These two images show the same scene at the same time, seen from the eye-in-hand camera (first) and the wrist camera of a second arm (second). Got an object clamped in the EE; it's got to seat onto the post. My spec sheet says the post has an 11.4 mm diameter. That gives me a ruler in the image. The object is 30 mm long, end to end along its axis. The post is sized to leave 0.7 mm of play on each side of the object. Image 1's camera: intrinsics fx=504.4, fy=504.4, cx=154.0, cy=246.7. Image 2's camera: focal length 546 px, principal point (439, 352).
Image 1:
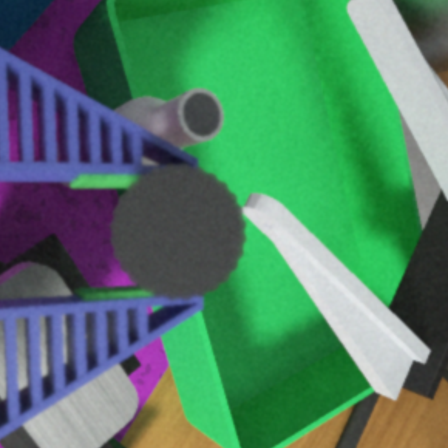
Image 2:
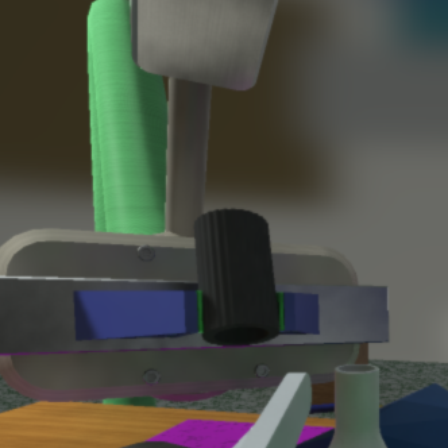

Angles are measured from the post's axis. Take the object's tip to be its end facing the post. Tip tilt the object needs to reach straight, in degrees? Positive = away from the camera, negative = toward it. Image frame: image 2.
+25°
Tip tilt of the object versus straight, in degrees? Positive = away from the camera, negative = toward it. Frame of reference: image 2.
-25°
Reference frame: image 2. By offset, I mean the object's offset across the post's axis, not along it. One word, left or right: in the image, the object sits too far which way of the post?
left
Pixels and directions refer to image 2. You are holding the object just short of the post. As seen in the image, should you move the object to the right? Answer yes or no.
Yes
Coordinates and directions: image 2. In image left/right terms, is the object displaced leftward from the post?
Yes
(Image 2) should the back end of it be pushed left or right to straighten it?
right
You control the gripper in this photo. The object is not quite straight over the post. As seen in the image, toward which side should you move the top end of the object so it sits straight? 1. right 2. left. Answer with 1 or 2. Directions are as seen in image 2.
1
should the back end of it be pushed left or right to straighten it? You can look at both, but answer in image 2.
right
